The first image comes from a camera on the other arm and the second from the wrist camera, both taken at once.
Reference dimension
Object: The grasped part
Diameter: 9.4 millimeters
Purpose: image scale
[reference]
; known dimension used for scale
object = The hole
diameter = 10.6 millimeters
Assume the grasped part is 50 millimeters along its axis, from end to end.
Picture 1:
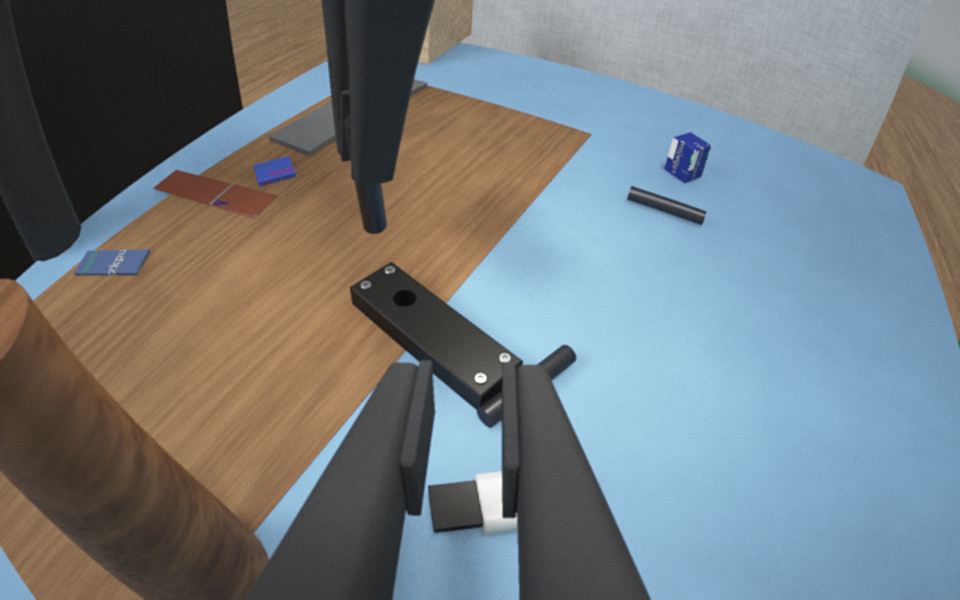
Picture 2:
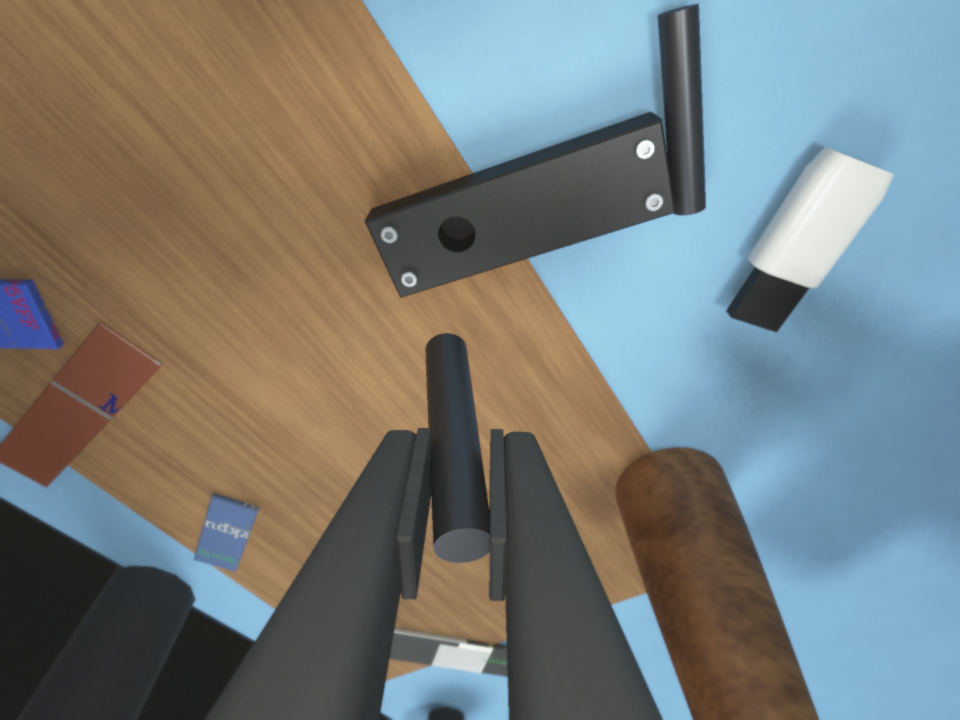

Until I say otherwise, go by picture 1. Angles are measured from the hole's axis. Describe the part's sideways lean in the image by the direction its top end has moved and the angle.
Left, 3.2°
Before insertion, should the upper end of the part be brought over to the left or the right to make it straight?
right
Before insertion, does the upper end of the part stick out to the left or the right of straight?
left
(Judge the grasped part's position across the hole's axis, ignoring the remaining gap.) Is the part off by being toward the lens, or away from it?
Toward the lens, 2.9 mm.
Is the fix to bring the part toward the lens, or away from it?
Away from the lens, 2.9 mm.
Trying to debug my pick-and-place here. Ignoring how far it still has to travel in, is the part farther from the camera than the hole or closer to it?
Closer
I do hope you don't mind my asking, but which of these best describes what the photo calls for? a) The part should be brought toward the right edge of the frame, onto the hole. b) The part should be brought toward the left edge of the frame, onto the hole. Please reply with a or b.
a
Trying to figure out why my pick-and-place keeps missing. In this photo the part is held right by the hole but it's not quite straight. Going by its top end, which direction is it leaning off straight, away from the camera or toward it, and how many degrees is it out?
Toward the camera, 8.3°
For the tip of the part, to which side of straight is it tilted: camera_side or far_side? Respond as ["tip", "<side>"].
["tip", "far_side"]
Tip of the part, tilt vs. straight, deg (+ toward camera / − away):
-8.3°
